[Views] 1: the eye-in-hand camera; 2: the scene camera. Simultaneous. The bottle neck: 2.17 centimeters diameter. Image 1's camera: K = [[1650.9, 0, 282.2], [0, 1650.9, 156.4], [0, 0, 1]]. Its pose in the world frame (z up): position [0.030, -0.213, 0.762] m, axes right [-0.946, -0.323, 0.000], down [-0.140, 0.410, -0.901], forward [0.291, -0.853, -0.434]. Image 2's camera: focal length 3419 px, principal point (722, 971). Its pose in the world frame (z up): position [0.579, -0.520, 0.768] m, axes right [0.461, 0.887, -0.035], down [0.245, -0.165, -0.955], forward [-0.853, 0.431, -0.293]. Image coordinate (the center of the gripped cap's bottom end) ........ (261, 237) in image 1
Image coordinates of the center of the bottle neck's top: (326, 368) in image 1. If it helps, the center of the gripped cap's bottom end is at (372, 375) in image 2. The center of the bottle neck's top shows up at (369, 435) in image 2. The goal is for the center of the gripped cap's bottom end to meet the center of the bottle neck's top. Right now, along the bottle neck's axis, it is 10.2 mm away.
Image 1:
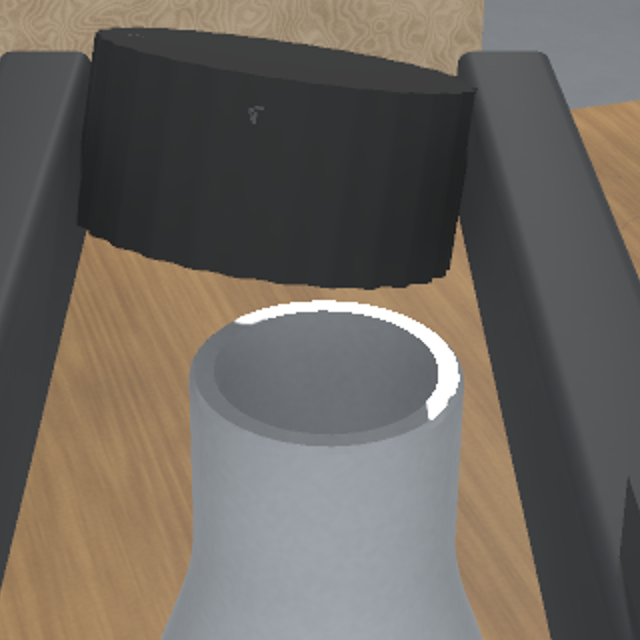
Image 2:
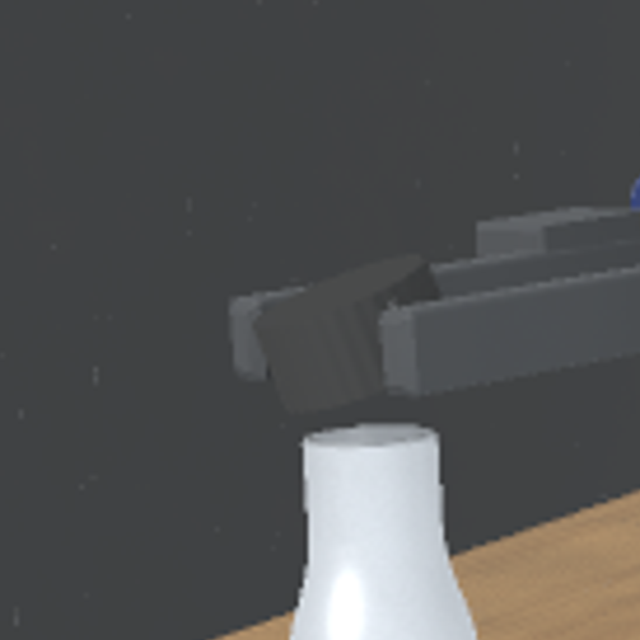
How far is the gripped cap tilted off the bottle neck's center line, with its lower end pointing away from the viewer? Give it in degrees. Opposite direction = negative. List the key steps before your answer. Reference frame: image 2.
If it were straight, the gripped cap would be seen about 83° from end-on
It's seen about 79° from end-on
Its top leans 83 - 79 = 4° toward the viewer, so its lower end points away from the viewer
=> 4
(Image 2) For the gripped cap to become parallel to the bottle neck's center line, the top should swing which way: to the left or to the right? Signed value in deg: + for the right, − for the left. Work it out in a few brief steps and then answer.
Lower end at (372, 375)
10 mm back along its center line: (349, 315)
If it were straight, that would be at (368, 311)
The difference has a component of 19.6 px to the left
At about 6.37 px/mm, that's 19.6 / 6.37 = 3.1 mm
Its top leans asin(3.1 / 10) = 18° that way, so its lower end points to the right
=> 18
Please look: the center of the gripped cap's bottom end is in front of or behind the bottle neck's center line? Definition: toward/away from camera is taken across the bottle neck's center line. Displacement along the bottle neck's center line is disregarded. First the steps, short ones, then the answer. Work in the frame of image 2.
Image 2: lower end at (372, 375), bottle neck at (369, 435)
Image 1: lower end at (261, 237), bottle neck at (326, 368)
Let g be the gap along the axis, d the offset away from image 2's camera, and s the offset to the right in image 2
s ≈ 1.1 mm
In image 2 it looks 9.3 mm out along the axis: 0.99 g + 0.14 d = 9.3
In image 1 it looks -5.2 mm across the axis (right is positive): 0.78 d - 0.62 s = -5.2
Solving: g = 10.2 mm, d = -5.8 mm
=> in front
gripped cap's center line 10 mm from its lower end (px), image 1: (279, 111)
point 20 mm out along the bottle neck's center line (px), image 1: (329, 139)
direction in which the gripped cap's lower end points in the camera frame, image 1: [-0.14, 0.98, 0.16]
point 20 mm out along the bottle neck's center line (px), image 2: (361, 308)
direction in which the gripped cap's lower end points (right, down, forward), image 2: [0.33, 0.87, 0.38]
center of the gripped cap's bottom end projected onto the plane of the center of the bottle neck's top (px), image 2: (376, 440)
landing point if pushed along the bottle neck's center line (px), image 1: (262, 348)
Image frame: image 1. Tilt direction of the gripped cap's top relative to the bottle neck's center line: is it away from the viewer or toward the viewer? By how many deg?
17 degrees away
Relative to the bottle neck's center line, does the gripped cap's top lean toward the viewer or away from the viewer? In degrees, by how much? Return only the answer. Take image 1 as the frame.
17 degrees away
